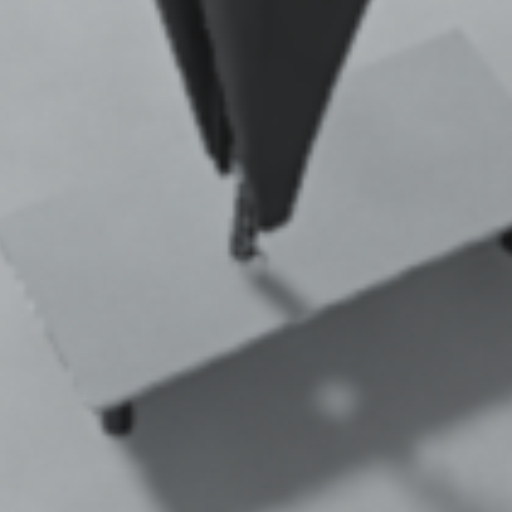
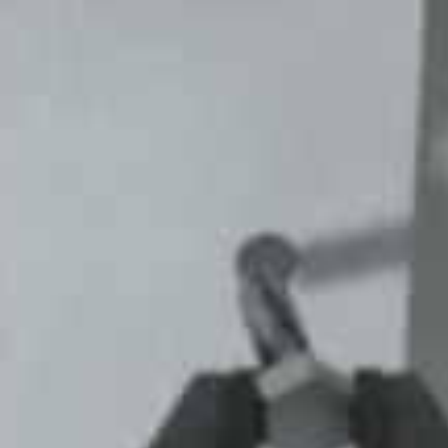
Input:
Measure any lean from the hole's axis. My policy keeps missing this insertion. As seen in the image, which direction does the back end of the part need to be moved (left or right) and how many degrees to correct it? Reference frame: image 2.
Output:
Left, 7 degrees

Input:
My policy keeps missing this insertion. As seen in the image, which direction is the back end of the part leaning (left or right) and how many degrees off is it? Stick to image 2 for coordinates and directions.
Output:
Right, 7 degrees

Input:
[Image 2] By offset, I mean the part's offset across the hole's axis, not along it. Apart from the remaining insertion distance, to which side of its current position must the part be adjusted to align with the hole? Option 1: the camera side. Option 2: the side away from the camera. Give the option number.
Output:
1

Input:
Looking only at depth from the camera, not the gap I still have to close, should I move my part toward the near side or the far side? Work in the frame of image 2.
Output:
Toward the near side.

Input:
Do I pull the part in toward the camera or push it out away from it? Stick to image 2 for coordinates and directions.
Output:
Pull it in toward the camera, 1.2 mm.
